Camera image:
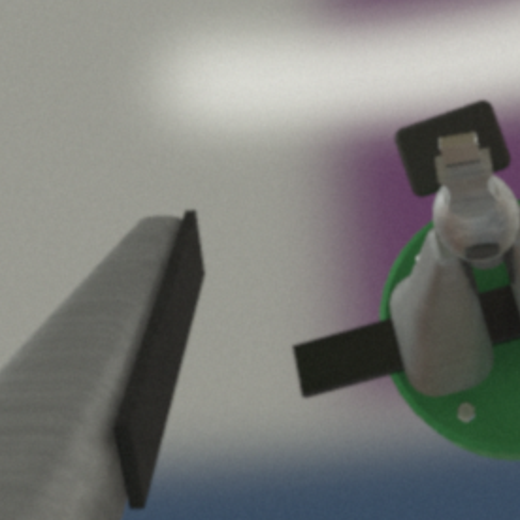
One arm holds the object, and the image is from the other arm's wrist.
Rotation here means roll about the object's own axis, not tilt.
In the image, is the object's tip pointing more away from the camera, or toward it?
toward
